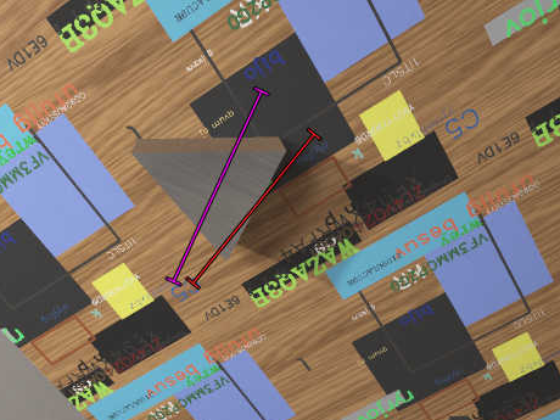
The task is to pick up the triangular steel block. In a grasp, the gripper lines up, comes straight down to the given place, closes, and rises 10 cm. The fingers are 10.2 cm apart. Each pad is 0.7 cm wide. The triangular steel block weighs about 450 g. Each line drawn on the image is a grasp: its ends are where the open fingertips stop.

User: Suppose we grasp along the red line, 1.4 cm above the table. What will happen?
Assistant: It slips out of the fingers as they lift.
